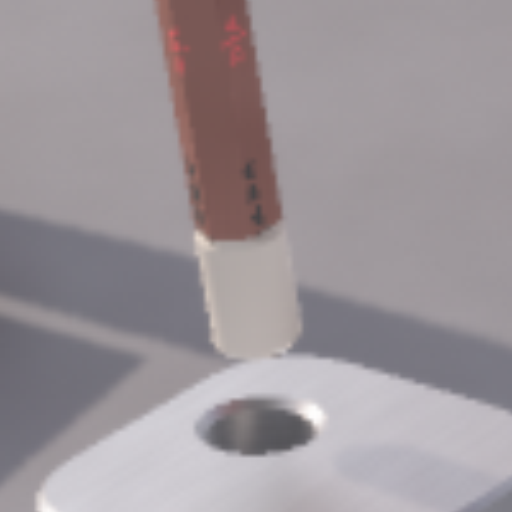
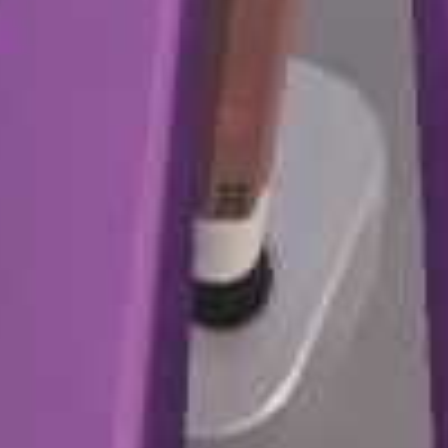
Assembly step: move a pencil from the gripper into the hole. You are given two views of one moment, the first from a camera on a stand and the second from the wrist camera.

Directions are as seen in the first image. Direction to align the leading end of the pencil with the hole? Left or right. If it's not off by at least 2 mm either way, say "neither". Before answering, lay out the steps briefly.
Lower end at x=259, y=343, hole at x=260, y=425
Gap along the axis ≈ 9.2 mm
Pushed straight in, it lands at x=263, y=423
Its miss has a component of 3.2 px right
Scale that way ≈ 9.43 px/mm
Offset = 3.2 / 9.43 = 0.3 mm
Answer: neither
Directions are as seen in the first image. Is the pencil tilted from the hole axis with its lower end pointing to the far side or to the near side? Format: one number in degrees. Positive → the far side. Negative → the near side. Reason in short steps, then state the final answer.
If it were straight, the pencil would be seen about 65° from end-on
It's seen about 63° from end-on
Its top leans 65 - 63 = 2° to the near side, so its lower end points to the far side
Answer: 2
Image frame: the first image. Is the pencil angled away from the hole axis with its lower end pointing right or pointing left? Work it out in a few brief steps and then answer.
Lower end at x=259, y=343
30 mm back along its center line: x=214, y=81
If it were straight, that would be at x=245, y=74
The difference has a component of 30.9 px left
At about 9.83 px/mm, that's 30.9 / 9.83 = 3.1 mm
Its top leans asin(3.1 / 30) = 6° that way, so its lower end points right
Answer: right
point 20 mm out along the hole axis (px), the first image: x=251, y=251
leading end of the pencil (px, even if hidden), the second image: x=217, y=245
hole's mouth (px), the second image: x=221, y=273
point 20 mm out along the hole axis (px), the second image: x=215, y=200
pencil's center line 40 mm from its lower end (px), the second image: x=241, y=57
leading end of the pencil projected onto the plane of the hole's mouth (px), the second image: x=220, y=278
